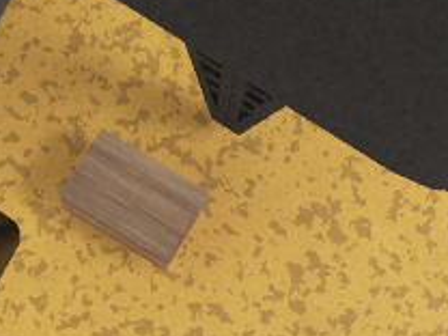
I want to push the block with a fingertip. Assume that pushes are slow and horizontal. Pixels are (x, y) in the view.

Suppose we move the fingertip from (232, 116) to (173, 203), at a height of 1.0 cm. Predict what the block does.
It slides, and turns clockwise by about 15° (seen from above).

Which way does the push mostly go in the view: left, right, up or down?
down
